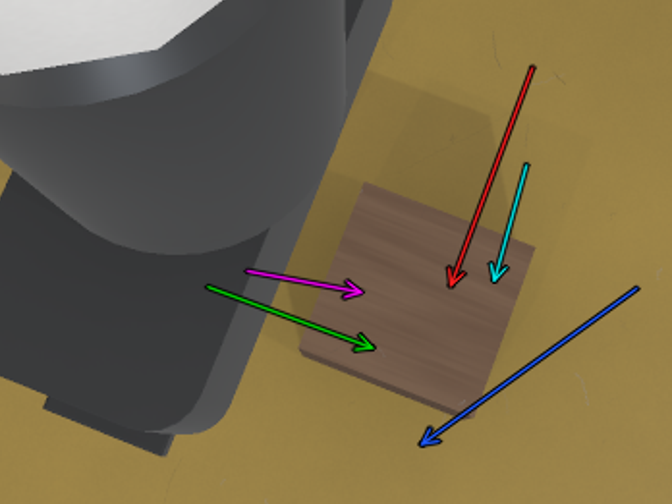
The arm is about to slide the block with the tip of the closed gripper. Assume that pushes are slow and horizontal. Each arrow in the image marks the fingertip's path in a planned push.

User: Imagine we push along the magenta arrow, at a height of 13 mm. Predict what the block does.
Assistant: It slides along with almost no turn.
